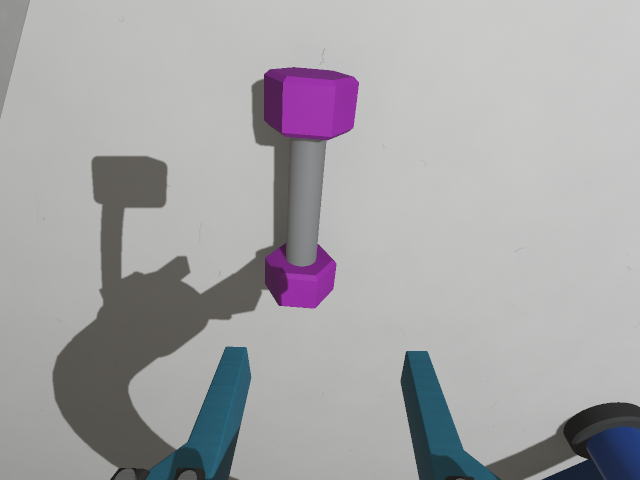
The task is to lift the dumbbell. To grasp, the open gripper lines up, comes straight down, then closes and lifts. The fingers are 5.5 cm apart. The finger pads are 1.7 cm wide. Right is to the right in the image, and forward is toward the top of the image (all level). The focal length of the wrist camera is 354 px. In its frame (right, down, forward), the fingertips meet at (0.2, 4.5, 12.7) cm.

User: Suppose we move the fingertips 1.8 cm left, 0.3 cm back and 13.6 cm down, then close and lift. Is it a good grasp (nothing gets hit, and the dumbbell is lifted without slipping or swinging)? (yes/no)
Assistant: no

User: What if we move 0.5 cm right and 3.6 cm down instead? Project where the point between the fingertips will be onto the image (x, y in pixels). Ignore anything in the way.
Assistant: (337, 297)

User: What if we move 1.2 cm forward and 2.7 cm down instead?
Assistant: (326, 290)

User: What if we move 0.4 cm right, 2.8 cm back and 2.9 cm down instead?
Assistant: (334, 352)
